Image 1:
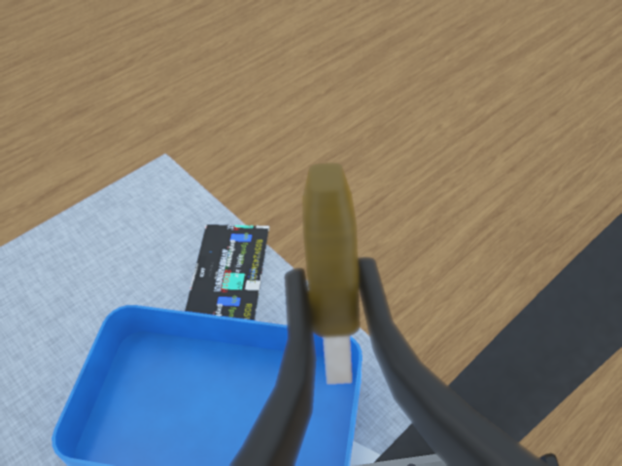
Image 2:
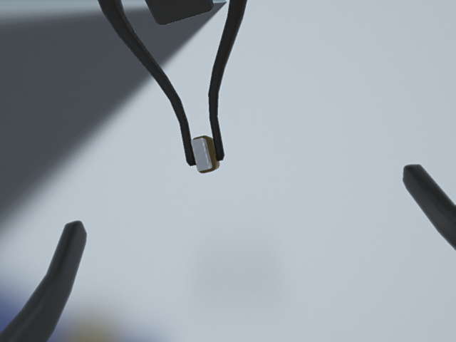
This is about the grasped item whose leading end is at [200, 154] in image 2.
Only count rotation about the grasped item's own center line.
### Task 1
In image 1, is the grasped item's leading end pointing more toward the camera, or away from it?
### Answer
away
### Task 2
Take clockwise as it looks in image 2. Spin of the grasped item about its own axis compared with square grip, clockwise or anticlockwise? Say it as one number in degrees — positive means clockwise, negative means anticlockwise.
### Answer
-3
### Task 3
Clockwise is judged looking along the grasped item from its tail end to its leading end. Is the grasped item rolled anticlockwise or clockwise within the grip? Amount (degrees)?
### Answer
clockwise, 3°
